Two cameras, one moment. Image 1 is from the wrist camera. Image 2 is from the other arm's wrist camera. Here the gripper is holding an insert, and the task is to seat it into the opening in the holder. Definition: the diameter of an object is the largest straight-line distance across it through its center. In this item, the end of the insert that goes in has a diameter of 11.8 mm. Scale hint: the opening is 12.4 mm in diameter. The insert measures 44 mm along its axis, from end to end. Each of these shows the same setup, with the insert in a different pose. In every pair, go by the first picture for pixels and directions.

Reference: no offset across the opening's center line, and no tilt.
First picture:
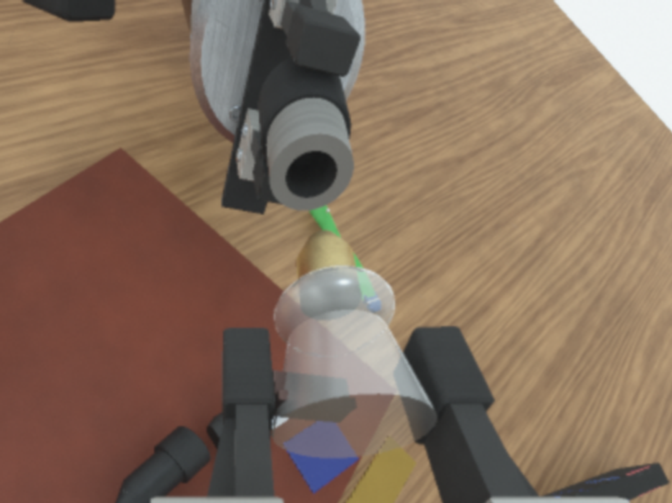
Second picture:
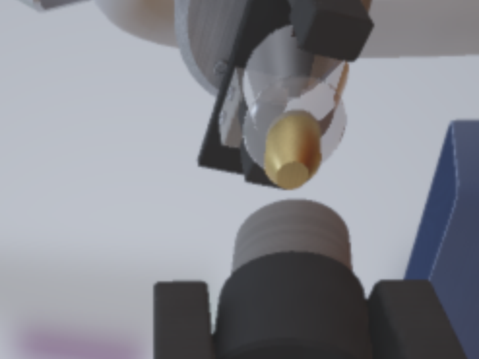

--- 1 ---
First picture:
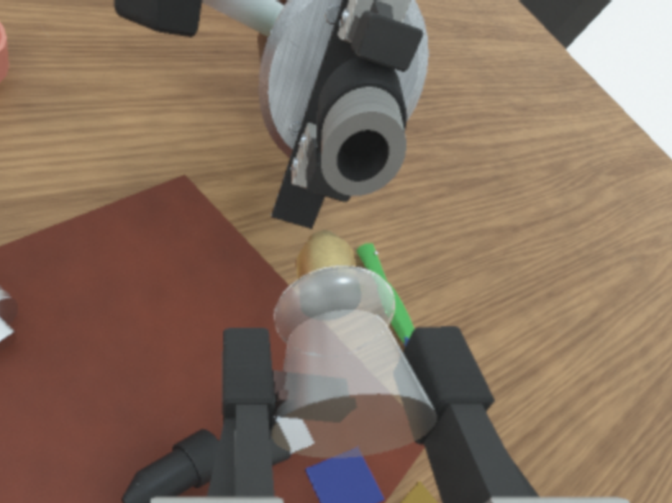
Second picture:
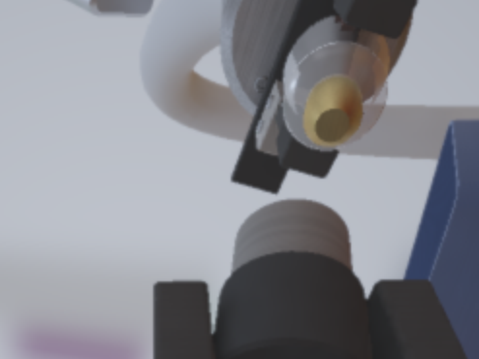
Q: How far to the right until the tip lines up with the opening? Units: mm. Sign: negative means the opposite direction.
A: 9.5
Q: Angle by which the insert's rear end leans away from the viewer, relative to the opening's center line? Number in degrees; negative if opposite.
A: 9
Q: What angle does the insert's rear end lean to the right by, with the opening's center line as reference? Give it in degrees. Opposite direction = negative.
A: 7
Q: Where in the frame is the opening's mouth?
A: [362, 156]
